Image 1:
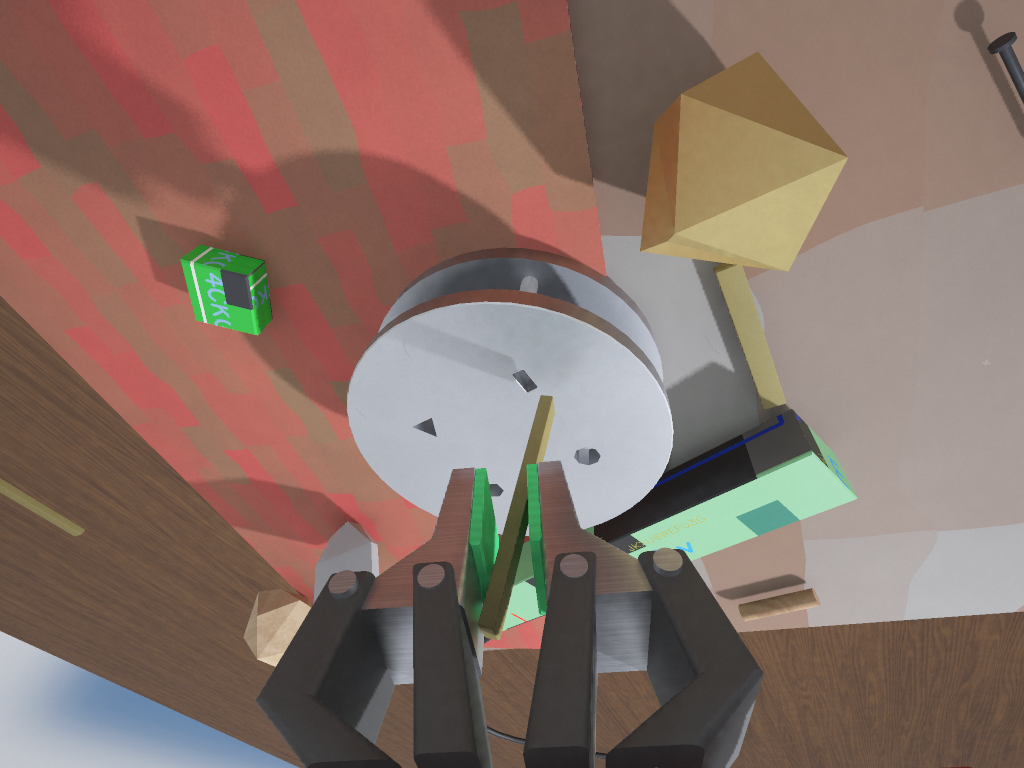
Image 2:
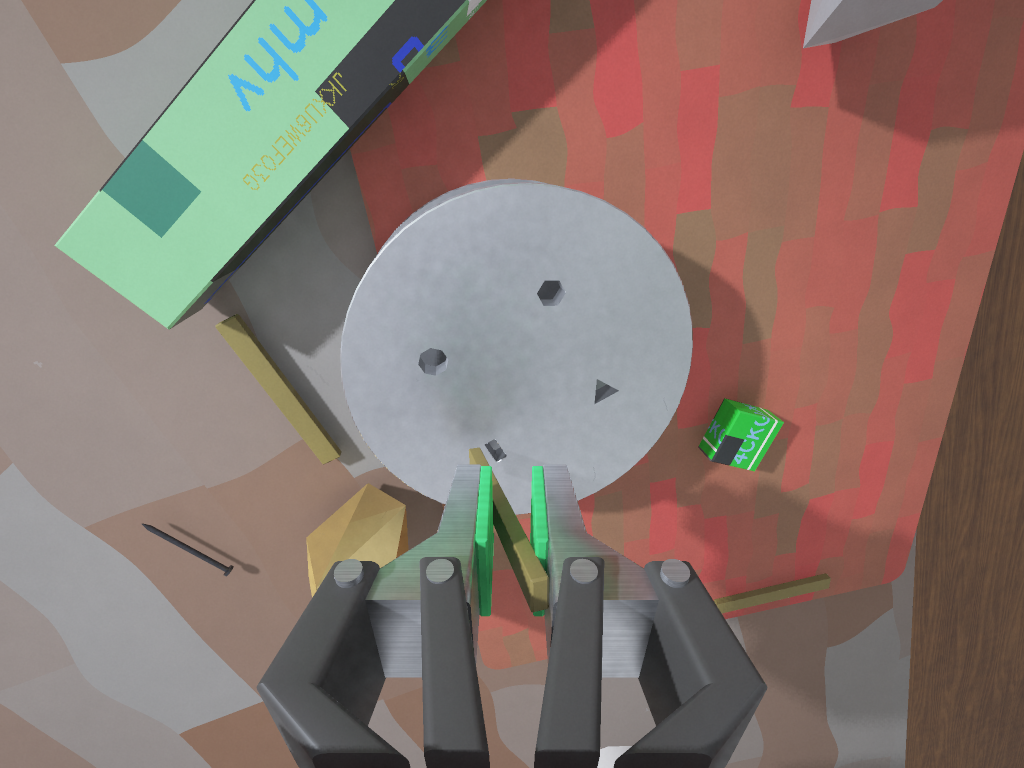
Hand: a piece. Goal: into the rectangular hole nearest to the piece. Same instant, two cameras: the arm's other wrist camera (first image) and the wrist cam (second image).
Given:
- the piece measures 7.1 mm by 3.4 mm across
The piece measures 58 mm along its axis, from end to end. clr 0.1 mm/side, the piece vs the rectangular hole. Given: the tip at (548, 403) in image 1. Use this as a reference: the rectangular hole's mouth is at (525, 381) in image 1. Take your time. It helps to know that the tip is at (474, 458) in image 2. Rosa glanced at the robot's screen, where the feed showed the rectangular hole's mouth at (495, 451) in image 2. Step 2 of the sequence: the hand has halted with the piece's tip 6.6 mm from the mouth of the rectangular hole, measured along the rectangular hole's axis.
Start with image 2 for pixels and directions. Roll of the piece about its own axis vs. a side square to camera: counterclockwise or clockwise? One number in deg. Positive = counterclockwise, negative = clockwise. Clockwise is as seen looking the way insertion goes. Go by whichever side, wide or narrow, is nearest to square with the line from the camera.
-20
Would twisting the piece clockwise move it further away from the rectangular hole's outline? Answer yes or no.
Yes
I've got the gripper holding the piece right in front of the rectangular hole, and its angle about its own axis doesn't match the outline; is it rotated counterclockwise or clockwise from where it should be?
It's rotated 29° clockwise from where it should be.
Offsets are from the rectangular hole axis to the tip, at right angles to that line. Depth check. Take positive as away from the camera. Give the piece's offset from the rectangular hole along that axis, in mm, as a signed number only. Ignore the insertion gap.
-2.8
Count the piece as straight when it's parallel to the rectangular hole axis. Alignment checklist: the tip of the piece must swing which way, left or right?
right
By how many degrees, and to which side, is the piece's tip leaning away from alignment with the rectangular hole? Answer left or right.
9 degrees, left
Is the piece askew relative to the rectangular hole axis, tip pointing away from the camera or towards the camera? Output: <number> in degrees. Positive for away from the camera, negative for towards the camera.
7
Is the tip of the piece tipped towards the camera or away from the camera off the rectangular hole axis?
Away
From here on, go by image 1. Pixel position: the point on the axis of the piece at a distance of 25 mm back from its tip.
(527, 483)
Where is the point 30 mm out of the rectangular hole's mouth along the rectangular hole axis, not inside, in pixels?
(512, 464)
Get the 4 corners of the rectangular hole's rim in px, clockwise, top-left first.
(512, 375), (522, 369), (537, 388), (527, 392)
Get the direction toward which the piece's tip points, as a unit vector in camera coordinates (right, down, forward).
[0.24, -0.73, 0.64]
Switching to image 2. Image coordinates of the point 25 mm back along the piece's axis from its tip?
(495, 502)
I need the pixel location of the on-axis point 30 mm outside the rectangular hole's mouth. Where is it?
(508, 516)
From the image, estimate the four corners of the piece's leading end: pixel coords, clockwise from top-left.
(469, 449), (478, 448), (480, 468), (471, 469)
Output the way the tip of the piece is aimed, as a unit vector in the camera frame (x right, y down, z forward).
[-0.27, -0.28, 0.92]
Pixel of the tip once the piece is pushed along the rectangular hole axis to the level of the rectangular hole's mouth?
(473, 446)
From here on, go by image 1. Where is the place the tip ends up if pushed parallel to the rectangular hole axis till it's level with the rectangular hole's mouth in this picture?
(549, 387)
